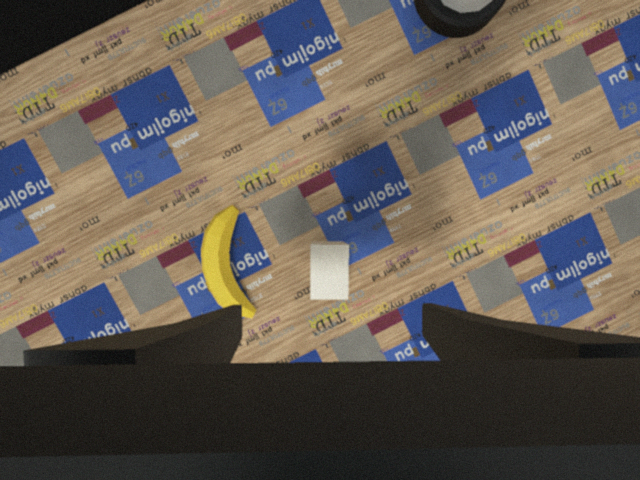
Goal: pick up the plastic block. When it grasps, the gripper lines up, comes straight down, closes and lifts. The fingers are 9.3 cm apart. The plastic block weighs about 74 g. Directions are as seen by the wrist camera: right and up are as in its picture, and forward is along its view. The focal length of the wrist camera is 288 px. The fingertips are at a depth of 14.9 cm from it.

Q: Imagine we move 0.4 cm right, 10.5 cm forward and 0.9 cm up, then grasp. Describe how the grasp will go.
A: The fingers miss it, and close on air.

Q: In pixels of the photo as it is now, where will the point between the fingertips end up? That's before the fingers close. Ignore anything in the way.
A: [331, 276]
